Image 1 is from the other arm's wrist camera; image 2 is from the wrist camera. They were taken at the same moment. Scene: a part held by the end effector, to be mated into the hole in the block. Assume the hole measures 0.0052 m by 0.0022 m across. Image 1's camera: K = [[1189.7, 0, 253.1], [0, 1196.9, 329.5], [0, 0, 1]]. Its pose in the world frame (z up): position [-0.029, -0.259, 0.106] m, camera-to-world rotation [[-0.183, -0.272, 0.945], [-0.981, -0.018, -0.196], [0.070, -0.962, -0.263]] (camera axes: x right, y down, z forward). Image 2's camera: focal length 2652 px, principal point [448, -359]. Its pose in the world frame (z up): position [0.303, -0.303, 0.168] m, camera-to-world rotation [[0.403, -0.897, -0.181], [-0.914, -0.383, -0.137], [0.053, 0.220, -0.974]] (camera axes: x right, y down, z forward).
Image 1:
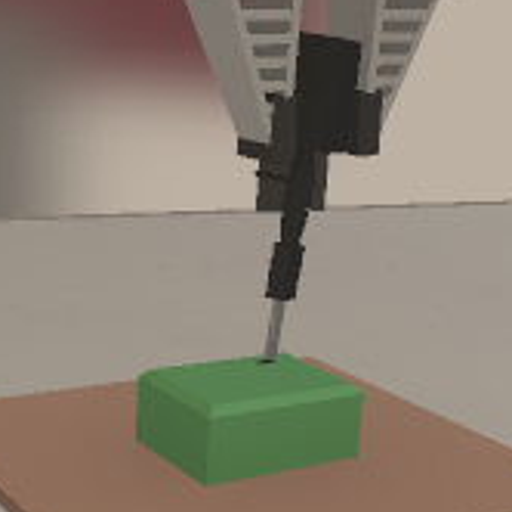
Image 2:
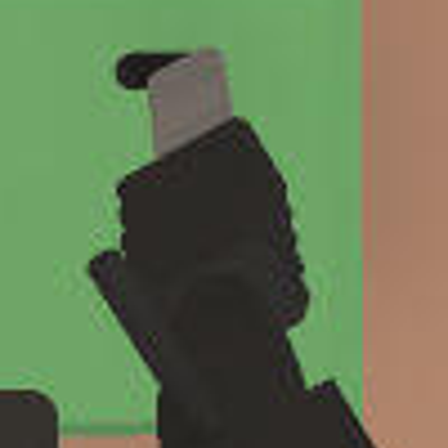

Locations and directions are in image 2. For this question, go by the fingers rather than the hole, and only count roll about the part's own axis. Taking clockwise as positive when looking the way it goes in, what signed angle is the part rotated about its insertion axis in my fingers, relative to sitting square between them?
-28°

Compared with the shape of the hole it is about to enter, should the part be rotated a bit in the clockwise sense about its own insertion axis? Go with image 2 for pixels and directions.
Yes
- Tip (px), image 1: [269, 358]
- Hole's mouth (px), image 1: [264, 362]
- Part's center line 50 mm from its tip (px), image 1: [304, 156]
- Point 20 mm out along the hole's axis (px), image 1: [270, 282]
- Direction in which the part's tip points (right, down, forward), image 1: [-0.16, 0.96, 0.23]
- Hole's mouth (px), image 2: [159, 71]
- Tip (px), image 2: [185, 72]
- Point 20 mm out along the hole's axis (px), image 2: [139, 219]
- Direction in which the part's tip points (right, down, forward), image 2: [-0.15, -0.24, 0.96]
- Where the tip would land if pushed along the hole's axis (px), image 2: [185, 68]
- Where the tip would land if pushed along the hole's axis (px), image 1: [269, 361]

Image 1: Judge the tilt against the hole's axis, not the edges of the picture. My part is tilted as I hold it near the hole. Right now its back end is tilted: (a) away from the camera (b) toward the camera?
a

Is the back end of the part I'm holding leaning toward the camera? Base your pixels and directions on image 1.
No.
